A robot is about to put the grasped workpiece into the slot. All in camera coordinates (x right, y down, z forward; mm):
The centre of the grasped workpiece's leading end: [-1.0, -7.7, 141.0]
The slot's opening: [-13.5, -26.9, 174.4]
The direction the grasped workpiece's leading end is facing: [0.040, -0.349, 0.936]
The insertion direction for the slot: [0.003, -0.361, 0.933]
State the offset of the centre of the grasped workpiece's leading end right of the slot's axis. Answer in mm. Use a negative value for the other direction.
12.6
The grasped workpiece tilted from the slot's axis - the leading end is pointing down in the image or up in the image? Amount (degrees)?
Down, 1°
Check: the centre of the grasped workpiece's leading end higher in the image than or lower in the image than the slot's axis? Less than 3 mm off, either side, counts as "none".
Lower
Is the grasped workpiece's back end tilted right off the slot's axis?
No
